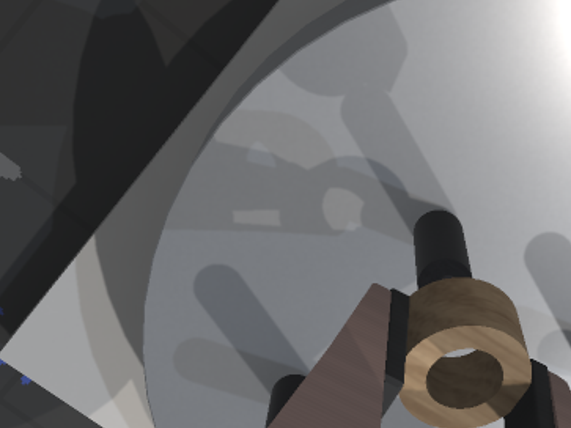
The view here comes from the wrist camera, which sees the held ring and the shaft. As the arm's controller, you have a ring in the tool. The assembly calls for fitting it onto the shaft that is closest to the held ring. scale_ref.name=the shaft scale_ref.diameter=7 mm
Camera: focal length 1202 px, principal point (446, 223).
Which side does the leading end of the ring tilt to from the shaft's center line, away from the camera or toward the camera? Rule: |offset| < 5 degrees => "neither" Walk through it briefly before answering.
If it were straight, the ring would be seen about 24° from end-on
It's seen about 39° from end-on
Its tail end leans 39 - 24 = 15° away from the camera, so its leading end points toward the camera
Final answer: toward
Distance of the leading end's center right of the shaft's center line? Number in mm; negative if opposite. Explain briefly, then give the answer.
Leading end at (454, 328), shaft at (446, 289)
Gap along the axis ≈ 11.2 mm
Pushed straight on, it lands at (449, 291)
Its miss has a component of 3.2 px right
Scale that way ≈ 8.13 px/mm
Offset = 3.2 / 8.13 = 0.4 mm
Final answer: 0.4
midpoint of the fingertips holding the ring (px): (457, 346)
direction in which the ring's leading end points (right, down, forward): [-0.12, -0.55, 0.83]
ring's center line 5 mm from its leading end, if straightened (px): (457, 346)
